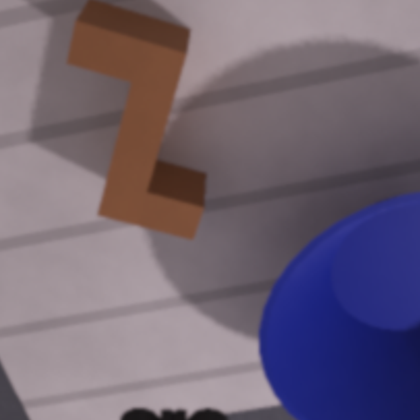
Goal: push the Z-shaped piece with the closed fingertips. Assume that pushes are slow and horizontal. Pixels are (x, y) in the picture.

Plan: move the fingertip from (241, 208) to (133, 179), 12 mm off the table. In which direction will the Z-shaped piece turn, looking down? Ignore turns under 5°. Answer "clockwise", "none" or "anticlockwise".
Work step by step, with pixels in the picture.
In the picture, it goes mostly left.
The center of mass is at (143, 123).
The push's line passes below the center of mass.
Pushing left, below the center of mass, turns it clockwise.
Answer: clockwise
